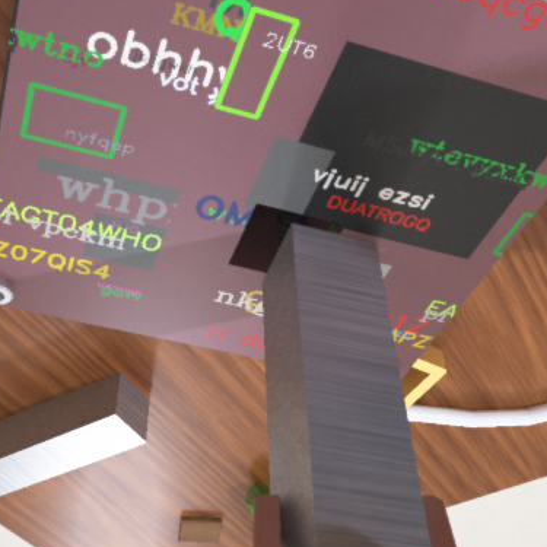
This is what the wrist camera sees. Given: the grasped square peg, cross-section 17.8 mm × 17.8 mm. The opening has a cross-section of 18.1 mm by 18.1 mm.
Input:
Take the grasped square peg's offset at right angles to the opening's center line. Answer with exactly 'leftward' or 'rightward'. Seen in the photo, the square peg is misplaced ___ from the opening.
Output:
rightward
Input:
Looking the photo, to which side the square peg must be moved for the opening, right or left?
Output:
Left
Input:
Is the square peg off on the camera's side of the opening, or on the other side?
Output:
the other side
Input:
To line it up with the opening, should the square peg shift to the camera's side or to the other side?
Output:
the camera's side
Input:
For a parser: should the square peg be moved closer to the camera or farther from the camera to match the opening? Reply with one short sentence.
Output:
It should be moved closer to the camera.
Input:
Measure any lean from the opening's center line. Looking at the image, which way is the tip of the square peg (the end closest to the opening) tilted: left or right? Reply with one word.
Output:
left
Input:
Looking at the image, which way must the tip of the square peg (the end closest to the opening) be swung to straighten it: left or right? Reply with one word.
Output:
right
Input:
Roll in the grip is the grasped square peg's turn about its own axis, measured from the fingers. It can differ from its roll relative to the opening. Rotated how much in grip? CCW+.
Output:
-19°
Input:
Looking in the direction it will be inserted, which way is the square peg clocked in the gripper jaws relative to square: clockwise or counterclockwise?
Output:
Clockwise
